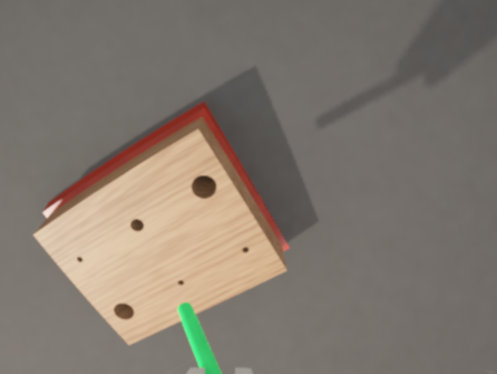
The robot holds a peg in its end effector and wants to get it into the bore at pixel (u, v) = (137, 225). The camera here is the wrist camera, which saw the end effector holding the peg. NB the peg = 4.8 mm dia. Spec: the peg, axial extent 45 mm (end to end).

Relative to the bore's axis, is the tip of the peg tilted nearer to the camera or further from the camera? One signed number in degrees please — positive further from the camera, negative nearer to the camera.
8

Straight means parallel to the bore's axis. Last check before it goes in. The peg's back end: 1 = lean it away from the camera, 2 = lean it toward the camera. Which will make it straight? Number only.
1

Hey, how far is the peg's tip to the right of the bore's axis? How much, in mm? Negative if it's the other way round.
24.1

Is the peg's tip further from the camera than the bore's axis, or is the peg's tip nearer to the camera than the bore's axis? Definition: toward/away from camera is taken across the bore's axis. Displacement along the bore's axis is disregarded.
Further

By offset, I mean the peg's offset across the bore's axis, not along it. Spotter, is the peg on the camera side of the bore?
No

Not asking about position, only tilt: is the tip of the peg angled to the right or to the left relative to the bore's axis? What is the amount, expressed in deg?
17° left

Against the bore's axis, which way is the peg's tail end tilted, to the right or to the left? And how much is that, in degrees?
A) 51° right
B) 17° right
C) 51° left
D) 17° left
B

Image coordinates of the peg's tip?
(185, 308)

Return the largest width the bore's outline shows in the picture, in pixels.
14

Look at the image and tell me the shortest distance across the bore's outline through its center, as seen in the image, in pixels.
12

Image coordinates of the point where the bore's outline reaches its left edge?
(130, 223)

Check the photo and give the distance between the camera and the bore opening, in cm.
17.6 cm

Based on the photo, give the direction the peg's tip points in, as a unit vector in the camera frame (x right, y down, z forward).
[-0.34, -0.44, 0.83]

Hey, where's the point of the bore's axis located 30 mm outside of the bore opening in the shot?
(120, 265)

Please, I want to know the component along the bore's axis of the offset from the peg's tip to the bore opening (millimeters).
41.9

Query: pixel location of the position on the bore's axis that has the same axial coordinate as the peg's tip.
(112, 285)

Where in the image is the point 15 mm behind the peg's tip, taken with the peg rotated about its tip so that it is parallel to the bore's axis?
(180, 339)

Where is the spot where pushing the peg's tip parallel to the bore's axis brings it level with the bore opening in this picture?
(194, 244)
